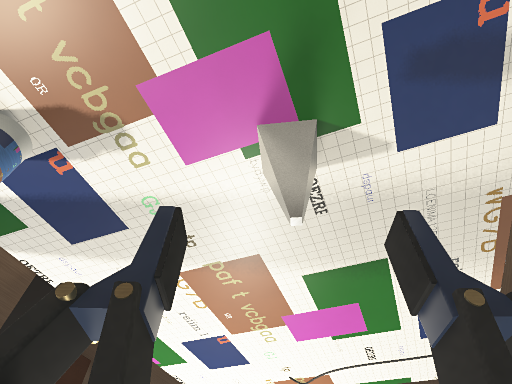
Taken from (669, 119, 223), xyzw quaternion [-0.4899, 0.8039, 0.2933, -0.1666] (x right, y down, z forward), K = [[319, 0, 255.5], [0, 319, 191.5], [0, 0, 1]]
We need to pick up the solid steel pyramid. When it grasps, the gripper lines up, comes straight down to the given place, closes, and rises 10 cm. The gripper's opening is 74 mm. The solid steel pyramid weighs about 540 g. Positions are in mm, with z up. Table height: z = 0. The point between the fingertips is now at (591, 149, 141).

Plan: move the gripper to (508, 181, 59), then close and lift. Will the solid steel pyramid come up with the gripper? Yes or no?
No

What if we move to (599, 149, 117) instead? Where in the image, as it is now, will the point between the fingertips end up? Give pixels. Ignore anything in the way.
(275, 170)

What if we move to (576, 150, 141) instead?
(300, 251)
